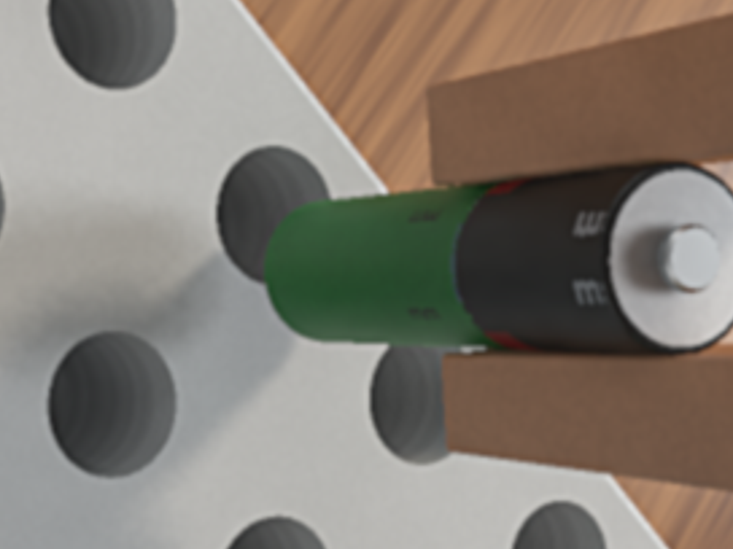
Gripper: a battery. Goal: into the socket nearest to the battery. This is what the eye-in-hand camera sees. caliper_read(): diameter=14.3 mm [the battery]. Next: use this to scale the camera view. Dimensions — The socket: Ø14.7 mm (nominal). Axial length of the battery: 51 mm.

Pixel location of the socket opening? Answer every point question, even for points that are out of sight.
(275, 215)

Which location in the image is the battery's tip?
(324, 271)

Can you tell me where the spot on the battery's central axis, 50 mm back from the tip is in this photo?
(682, 258)

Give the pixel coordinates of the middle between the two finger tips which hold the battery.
(492, 265)

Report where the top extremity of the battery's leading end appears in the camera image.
(320, 200)

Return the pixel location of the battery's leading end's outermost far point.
(386, 266)

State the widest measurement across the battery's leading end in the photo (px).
142 px

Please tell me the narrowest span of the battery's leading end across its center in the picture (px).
124 px

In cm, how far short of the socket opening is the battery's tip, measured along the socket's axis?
0.75 cm

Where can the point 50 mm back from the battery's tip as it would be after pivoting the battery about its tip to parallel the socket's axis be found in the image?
(730, 253)

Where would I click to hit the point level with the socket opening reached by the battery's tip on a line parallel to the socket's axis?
(281, 273)

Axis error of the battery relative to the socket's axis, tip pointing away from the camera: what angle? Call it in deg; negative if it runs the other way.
5.3

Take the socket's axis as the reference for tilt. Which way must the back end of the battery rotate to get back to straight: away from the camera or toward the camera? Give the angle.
Away from the camera, 5.3°

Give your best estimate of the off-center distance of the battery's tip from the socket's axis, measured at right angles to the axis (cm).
0.60 cm
